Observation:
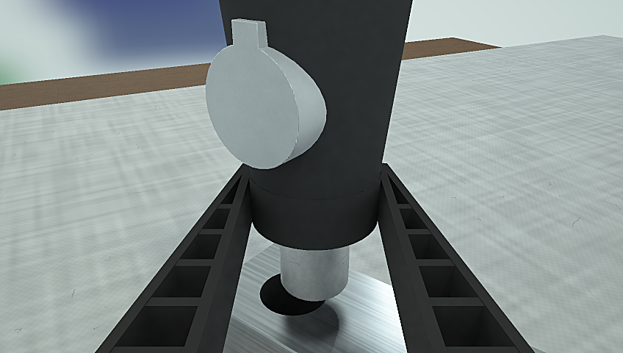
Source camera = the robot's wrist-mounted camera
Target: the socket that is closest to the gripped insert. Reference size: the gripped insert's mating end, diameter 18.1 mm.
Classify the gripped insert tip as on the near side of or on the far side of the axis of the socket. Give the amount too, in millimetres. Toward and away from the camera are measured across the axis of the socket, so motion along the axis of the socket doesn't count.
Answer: near side, 3.1 mm
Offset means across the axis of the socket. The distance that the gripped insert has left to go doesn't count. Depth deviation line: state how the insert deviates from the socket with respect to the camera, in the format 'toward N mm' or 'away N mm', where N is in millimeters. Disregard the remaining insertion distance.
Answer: toward 3.1 mm
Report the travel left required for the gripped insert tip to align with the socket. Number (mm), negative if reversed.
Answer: +5.7
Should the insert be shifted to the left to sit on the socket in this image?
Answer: Yes
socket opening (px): (293, 292)
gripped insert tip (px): (314, 279)
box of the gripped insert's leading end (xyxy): [282, 260, 346, 301]
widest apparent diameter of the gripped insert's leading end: 64 px
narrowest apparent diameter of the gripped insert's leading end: 40 px
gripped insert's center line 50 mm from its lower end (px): (315, 98)
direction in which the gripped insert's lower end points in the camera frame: [0.00, 0.90, 0.43]
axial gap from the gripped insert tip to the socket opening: 6.6 mm
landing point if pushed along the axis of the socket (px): (314, 299)
